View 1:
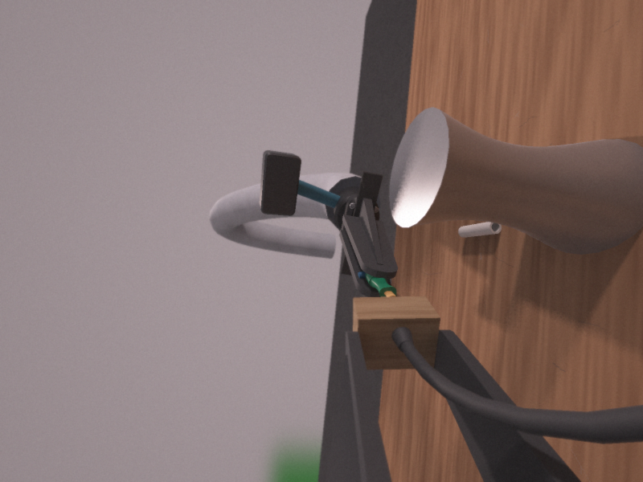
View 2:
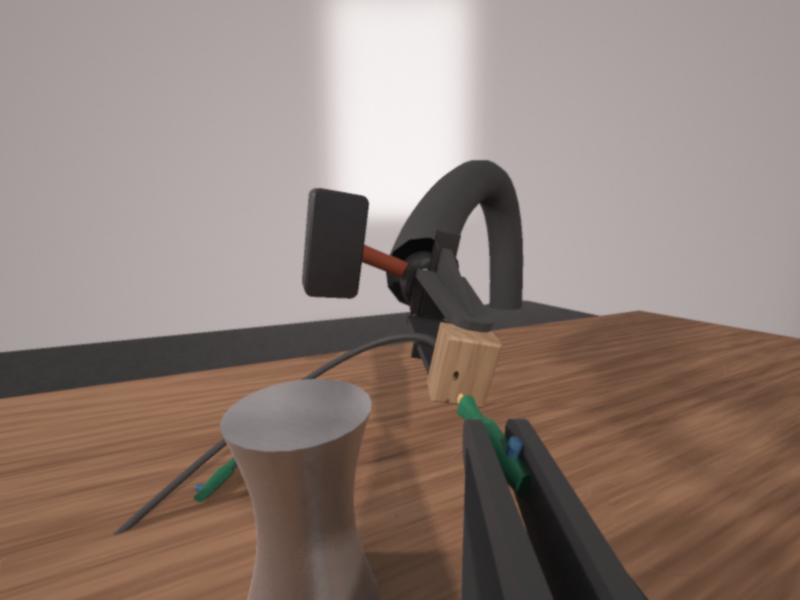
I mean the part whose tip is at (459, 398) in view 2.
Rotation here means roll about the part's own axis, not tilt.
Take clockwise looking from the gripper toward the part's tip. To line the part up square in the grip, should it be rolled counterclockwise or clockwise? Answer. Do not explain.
counterclockwise

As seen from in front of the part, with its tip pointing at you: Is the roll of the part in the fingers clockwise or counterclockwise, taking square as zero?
counterclockwise

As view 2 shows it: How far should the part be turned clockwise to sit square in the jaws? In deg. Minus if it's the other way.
-15

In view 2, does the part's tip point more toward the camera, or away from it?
away
